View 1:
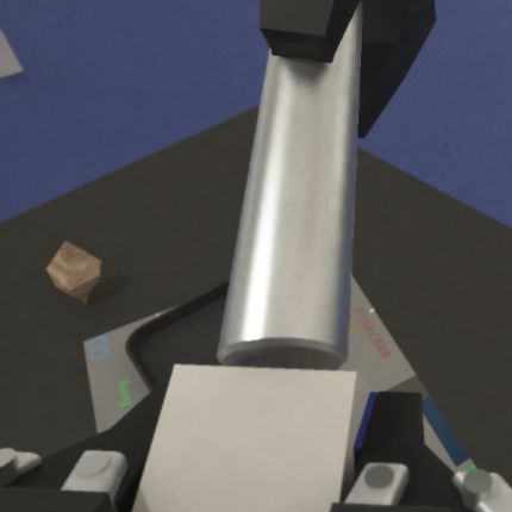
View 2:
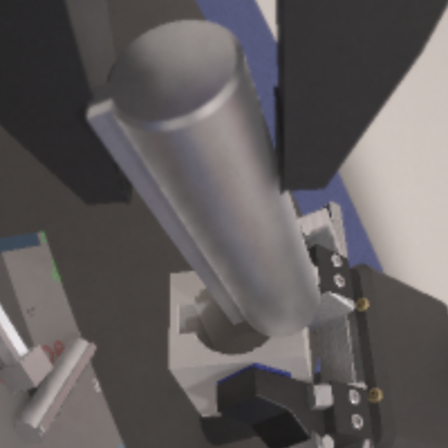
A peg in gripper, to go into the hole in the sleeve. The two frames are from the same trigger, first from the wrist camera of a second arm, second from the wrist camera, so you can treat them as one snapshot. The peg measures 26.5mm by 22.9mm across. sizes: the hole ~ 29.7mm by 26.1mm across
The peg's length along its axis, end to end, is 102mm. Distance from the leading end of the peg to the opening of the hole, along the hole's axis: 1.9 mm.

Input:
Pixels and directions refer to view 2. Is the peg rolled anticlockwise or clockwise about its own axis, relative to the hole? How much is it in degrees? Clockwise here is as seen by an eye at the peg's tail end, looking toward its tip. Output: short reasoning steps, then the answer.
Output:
Across its tip, its midline runs from (241, 313) to (321, 287)
Matched to the hole, that would run from (240, 306) to (323, 294)
So it's rolled about 10° anticlockwise
So: 10 degrees anticlockwise
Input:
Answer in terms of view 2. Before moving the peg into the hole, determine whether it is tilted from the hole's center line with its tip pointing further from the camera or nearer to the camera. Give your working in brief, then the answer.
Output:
Tip at (281, 300)
50 mm back along its center line: (243, 220)
If it were straight, that would be at (257, 196)
The difference has a component of 18.0 px nearer to the camera
At about 3.59 px/mm, that's 18.0 / 3.59 = 5.0 mm
Its tail end leans asin(5.0 / 50) = 6° that way, so its tip points further from the camera
So: further
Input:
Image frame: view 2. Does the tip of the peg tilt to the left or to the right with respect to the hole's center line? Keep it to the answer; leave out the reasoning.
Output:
right
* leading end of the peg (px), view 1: (284, 363)
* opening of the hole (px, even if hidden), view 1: (297, 388)
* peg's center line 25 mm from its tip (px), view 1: (296, 243)
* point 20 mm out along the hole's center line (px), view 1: (314, 294)
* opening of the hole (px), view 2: (234, 312)
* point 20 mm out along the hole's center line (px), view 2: (221, 278)
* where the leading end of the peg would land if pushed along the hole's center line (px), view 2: (282, 303)
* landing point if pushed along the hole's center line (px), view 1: (281, 374)
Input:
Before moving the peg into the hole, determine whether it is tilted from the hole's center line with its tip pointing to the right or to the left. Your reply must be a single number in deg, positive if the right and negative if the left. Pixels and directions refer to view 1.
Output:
5
